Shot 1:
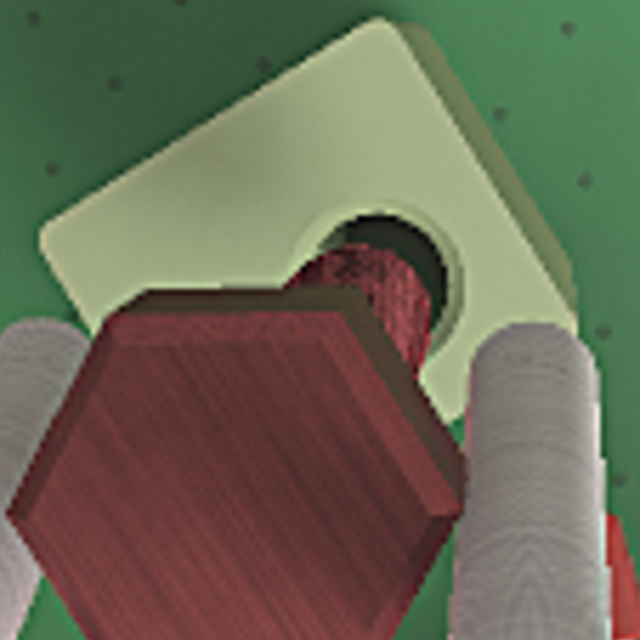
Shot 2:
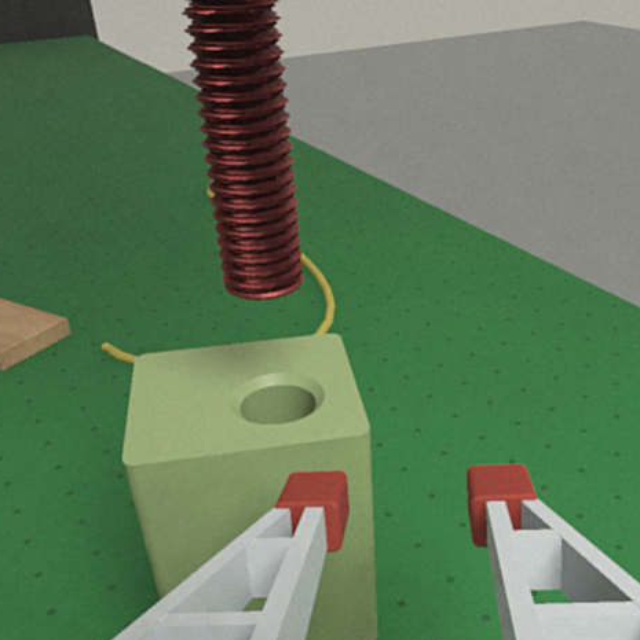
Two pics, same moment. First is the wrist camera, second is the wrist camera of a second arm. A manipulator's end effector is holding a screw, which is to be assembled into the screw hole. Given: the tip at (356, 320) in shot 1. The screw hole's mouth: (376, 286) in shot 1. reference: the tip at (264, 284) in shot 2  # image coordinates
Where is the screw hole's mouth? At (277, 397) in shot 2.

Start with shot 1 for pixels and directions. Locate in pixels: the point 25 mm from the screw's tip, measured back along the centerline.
(331, 358)
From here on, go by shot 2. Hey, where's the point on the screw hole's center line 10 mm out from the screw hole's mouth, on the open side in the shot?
(272, 357)
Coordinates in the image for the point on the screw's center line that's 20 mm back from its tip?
(252, 183)
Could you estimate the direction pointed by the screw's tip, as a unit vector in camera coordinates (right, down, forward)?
[0.02, 0.82, 0.57]
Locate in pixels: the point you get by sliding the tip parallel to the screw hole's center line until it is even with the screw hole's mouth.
(277, 398)
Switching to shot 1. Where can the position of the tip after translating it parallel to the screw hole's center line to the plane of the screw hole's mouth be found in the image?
(377, 288)
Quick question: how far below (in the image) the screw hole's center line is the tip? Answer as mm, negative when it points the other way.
0.2
